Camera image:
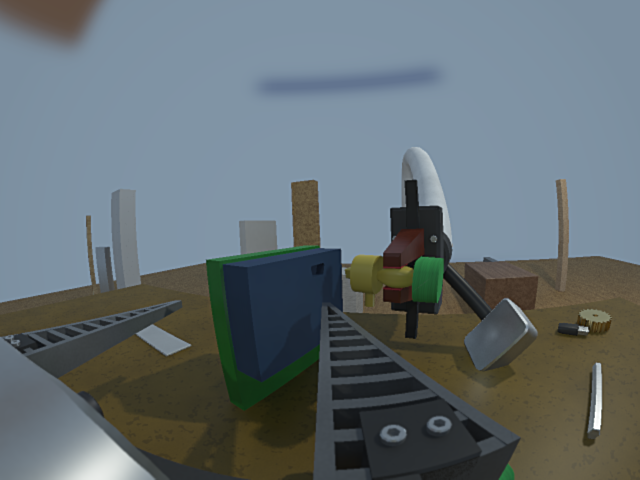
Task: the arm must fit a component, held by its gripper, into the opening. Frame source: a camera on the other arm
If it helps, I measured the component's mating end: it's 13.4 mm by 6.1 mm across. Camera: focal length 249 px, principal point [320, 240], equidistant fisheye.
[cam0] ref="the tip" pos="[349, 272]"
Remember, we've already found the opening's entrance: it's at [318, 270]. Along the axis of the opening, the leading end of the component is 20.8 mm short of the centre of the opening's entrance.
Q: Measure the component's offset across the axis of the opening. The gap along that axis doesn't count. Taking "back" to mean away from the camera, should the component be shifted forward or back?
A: forward
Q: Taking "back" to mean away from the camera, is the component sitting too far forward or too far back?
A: too far back
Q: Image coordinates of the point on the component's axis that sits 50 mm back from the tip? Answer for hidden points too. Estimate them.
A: [433, 279]
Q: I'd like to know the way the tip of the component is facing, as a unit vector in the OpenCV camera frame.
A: [-0.84, -0.03, 0.54]
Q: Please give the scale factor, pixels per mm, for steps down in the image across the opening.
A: 1.6
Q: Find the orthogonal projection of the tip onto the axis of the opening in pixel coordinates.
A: [347, 272]
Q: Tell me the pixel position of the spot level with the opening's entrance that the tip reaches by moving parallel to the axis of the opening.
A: [320, 270]
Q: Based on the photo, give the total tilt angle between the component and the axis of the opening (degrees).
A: 2 deg
